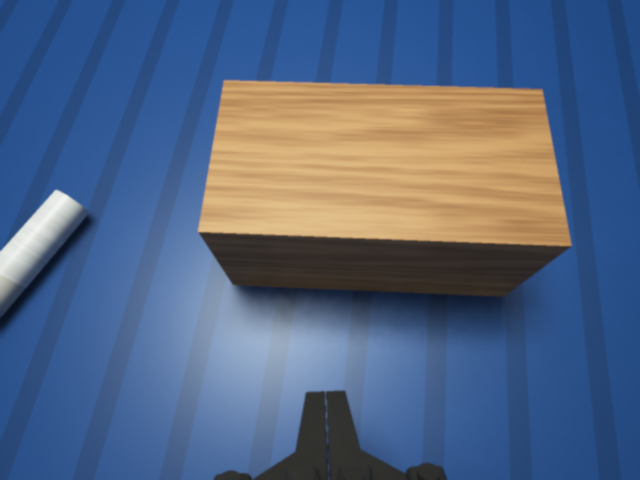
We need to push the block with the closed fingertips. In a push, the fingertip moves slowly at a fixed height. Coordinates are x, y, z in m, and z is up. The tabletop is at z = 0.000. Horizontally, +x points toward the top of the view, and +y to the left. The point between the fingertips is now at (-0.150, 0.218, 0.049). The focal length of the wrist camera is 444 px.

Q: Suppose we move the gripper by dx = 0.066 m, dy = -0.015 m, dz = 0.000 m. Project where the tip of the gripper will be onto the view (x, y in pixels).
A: (369, 202)

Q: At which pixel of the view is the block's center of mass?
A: (373, 195)

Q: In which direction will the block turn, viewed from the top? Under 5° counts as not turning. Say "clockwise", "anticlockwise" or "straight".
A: straight
